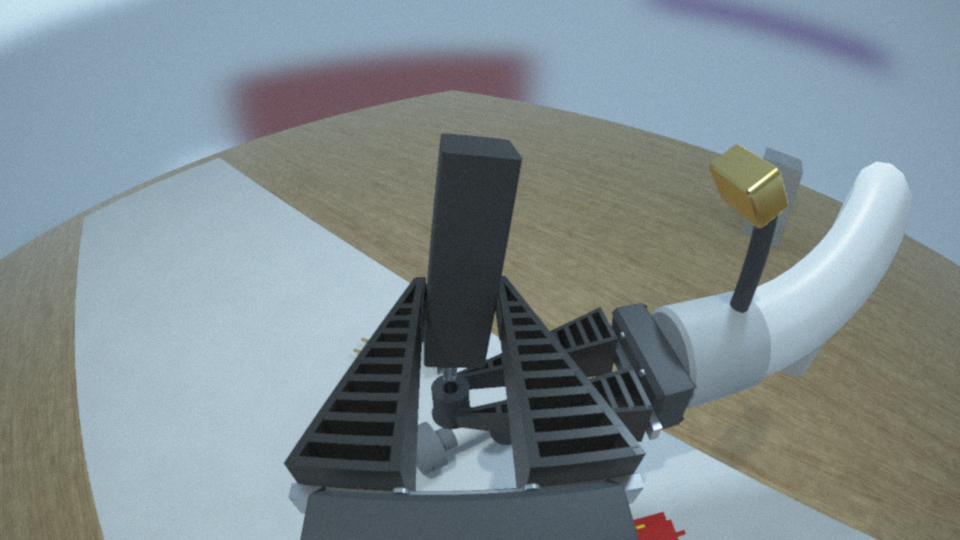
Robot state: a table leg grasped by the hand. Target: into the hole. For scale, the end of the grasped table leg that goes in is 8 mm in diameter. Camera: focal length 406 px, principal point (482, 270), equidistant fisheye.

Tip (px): (449, 376)
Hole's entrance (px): (450, 387)
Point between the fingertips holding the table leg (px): (460, 286)
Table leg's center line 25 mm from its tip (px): (453, 344)
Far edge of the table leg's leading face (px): (449, 371)
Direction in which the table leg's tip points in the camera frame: [-0.13, 0.84, 0.53]
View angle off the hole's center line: 40°
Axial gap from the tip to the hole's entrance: 14.0 mm
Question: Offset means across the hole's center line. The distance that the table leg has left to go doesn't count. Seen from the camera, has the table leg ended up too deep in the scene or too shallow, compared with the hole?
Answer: Too shallow
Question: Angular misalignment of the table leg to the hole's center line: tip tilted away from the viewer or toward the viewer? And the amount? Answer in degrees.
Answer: 0°
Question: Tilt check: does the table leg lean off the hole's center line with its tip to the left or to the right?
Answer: Left
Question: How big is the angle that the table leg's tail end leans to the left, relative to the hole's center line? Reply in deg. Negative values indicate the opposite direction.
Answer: -7
